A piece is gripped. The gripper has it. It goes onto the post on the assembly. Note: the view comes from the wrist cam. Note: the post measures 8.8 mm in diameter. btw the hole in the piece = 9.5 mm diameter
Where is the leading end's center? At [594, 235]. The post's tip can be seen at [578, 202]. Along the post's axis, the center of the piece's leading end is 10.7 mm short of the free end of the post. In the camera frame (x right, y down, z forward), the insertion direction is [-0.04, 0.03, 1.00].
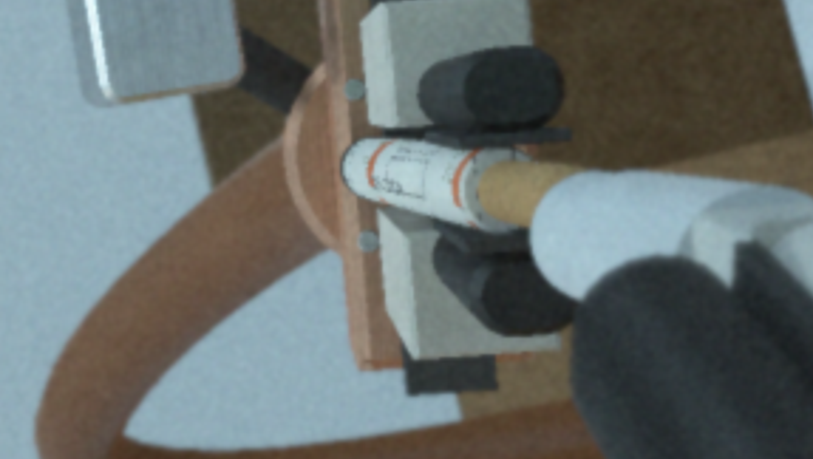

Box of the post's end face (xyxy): [558, 182, 597, 221]
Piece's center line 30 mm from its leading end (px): [703, 265]
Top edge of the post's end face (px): [581, 183]
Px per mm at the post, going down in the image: 8.2
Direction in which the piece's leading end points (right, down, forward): [0.00, 0.02, 1.00]
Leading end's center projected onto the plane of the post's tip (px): [561, 228]
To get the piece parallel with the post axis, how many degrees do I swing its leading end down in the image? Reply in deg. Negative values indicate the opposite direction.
+0.7
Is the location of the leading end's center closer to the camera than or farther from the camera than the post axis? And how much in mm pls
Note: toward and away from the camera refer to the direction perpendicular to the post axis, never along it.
Closer, 1.4 mm
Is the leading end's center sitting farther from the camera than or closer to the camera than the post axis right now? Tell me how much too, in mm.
Closer, 1.4 mm
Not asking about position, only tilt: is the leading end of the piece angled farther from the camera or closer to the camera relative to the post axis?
Farther
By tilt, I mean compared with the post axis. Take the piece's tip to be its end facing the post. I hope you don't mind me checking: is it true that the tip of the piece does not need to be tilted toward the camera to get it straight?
No
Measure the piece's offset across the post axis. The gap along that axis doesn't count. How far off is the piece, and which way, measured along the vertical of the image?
3.5 mm toward the bottom
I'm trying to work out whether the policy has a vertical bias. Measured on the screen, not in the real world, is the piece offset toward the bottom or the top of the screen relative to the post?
Bottom
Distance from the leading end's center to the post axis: 3.8 mm
